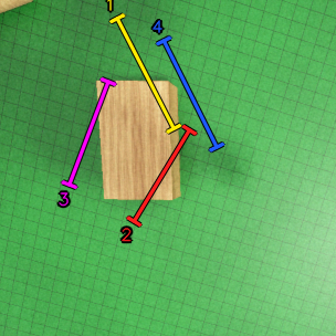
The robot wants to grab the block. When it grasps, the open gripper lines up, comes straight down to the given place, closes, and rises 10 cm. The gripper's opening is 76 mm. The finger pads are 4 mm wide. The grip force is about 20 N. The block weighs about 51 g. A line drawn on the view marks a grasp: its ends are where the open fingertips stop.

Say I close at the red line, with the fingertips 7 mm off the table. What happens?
It slips out as the fingers close.
